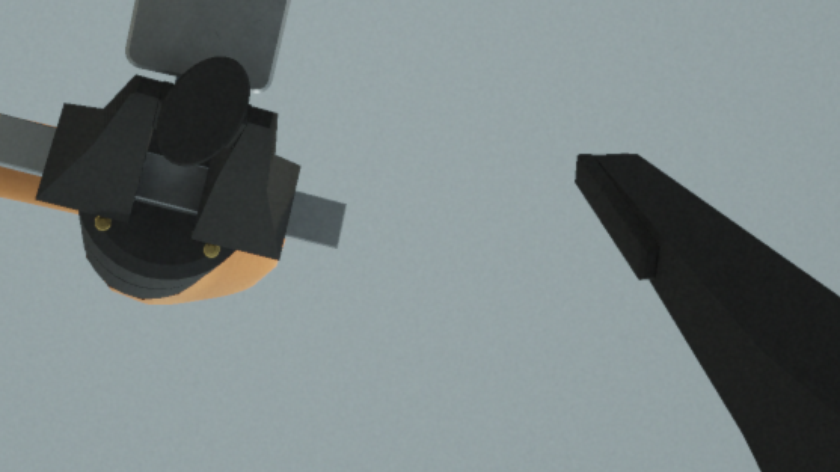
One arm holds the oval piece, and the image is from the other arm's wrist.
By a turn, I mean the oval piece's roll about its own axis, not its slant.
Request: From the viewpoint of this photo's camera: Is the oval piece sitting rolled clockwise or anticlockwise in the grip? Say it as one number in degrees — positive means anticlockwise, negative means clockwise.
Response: -17.8
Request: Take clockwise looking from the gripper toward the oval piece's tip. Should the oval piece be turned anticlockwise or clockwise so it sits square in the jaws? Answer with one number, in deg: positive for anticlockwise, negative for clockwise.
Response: -17.8
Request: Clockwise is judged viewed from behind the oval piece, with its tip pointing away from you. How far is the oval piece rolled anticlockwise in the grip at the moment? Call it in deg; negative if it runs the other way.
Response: 17.8
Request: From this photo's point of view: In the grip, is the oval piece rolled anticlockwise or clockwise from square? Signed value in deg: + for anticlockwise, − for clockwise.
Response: -17.8
